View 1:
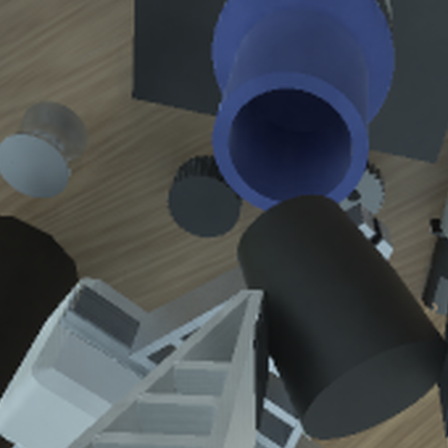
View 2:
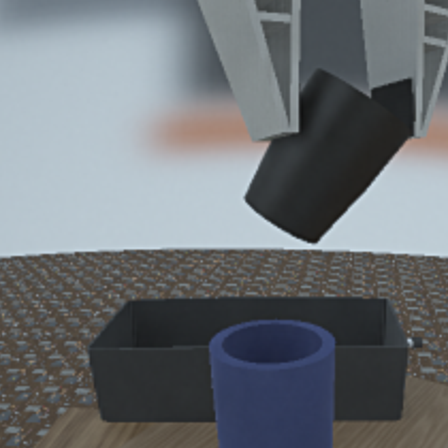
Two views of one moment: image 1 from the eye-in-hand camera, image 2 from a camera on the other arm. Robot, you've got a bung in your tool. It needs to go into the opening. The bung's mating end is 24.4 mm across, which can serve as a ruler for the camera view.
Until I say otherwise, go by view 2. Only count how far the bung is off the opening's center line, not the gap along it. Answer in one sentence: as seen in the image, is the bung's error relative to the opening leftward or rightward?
Its error is rightward.
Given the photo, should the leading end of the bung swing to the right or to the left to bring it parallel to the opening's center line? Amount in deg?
Right, 32°
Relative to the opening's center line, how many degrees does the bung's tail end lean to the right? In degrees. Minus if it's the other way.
32
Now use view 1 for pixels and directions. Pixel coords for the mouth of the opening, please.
(290, 149)
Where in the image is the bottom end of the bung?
(291, 237)
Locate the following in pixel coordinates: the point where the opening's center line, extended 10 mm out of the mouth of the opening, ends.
(286, 174)
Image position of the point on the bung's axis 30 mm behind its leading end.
(369, 377)
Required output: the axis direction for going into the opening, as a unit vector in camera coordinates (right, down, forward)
[0.01, -0.69, 0.73]
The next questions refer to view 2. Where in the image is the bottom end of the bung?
(281, 219)
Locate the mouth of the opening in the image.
(272, 341)
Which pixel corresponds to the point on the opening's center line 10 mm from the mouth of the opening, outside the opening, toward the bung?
(271, 303)
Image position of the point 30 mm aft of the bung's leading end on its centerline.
(356, 110)
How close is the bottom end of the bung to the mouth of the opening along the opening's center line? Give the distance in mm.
30.4 mm
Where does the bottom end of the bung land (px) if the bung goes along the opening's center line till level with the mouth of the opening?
(281, 341)
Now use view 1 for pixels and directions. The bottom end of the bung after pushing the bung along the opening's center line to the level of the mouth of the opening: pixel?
(301, 152)
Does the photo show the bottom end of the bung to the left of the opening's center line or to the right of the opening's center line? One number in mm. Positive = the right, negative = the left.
2.3
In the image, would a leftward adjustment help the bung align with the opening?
Yes
